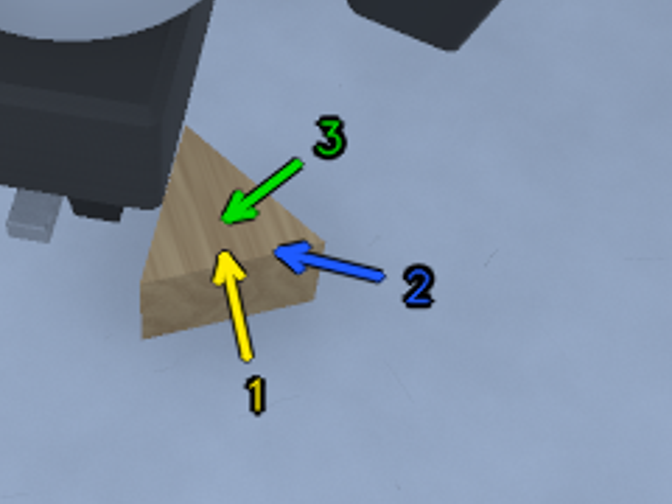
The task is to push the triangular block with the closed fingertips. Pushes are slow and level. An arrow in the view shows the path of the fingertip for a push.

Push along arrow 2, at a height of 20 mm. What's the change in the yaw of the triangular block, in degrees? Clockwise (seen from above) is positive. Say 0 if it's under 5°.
0
